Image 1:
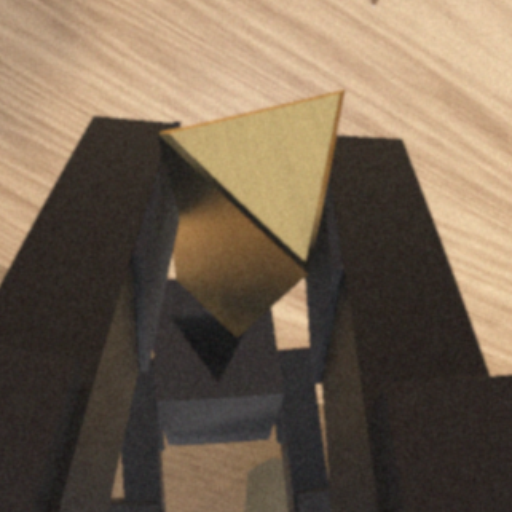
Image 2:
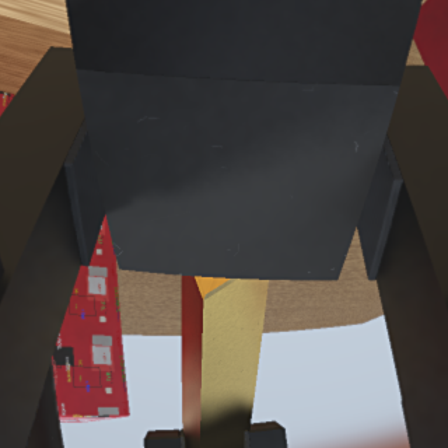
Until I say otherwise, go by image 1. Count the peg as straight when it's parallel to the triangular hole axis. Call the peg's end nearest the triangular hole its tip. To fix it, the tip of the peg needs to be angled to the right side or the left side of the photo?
It needs to be angled to the right side.
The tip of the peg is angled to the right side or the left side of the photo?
It is angled to the left side.
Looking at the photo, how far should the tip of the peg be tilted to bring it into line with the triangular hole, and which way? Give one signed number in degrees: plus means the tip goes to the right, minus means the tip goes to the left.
2°
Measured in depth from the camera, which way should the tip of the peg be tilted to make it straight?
Toward the camera
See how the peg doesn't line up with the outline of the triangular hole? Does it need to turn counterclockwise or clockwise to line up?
clockwise
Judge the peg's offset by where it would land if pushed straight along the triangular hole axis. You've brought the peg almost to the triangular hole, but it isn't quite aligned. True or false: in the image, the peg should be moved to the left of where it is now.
True
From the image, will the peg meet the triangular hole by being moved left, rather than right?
Yes
